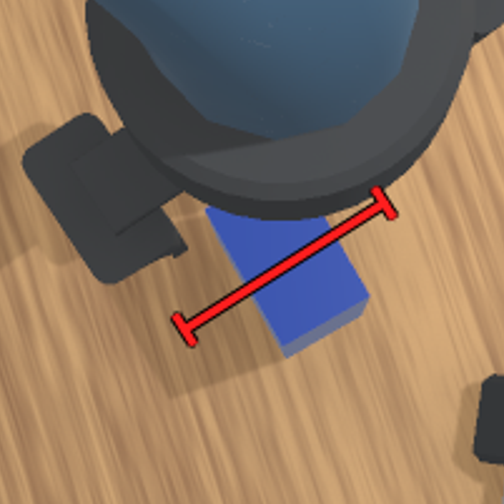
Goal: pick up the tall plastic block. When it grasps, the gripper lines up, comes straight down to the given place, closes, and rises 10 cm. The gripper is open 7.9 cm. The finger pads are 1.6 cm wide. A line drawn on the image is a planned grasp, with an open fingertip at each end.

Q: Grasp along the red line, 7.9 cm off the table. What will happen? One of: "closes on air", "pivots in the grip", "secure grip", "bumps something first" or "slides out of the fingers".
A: secure grip
